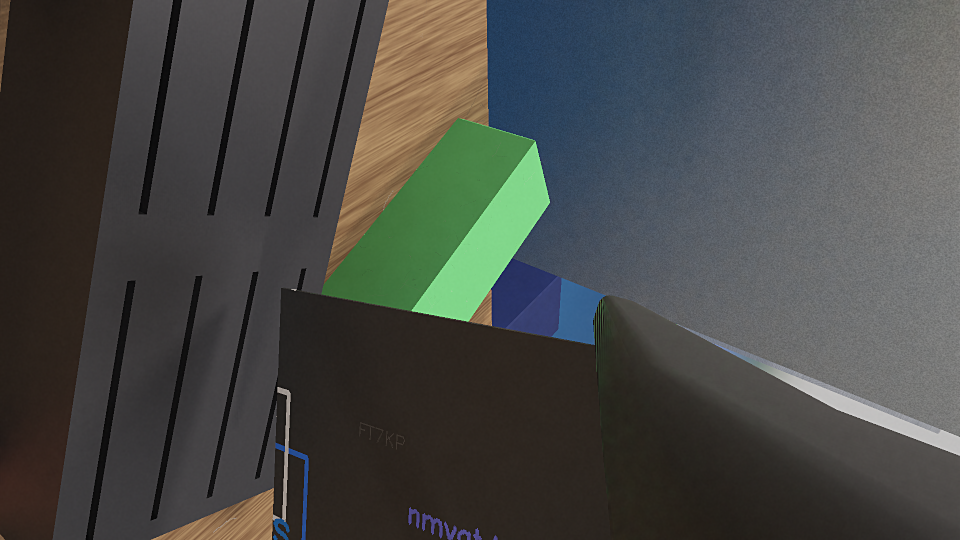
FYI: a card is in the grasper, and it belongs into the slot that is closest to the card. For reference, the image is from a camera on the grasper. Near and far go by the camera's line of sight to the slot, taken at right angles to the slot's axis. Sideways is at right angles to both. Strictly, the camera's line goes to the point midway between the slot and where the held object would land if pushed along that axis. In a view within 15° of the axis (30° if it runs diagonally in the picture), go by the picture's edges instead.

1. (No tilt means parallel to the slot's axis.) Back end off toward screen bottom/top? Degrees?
Toward screen top, 8.3°
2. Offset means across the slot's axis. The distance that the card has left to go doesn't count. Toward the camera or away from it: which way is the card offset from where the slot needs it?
Toward
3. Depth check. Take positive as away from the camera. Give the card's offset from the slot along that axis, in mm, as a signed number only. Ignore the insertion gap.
-2.1
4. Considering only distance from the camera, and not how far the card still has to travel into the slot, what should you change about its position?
Move it farther from the camera
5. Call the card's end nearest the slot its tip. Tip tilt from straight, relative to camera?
13.1° away from the camera.
